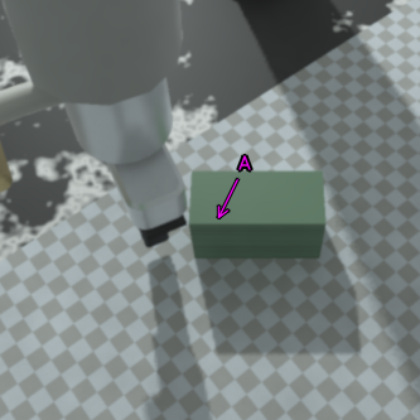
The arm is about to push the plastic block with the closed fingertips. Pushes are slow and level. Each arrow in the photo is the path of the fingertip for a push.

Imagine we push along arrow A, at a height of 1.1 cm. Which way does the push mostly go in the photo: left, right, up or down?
down

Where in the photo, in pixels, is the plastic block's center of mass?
[257, 215]

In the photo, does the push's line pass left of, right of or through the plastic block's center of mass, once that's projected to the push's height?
Left of it

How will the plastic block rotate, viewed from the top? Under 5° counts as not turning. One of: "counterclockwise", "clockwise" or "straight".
counterclockwise
